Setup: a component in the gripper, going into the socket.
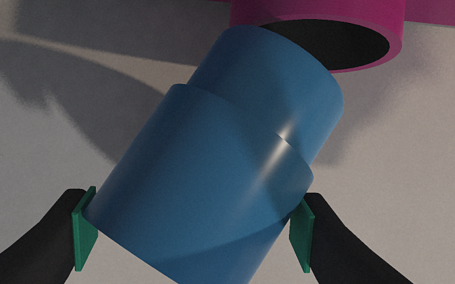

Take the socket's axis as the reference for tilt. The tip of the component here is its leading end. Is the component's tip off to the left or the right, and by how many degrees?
The right, 27°
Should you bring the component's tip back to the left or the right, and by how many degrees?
The left, 27°
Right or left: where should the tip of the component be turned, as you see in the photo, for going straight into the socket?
left
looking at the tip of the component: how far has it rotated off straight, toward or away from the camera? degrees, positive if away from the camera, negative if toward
+10°
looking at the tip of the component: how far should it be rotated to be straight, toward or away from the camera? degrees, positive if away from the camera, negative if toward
-10°
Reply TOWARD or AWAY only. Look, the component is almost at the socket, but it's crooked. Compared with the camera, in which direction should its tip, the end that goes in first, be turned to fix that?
TOWARD
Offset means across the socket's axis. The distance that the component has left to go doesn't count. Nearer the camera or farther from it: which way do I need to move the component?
Farther from it.
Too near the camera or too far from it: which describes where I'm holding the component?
Too near the camera.
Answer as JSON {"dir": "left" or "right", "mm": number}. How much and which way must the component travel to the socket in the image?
{"dir": "right", "mm": 5.1}
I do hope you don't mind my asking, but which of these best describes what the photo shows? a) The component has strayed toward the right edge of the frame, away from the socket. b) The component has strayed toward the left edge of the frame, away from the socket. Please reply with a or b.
b
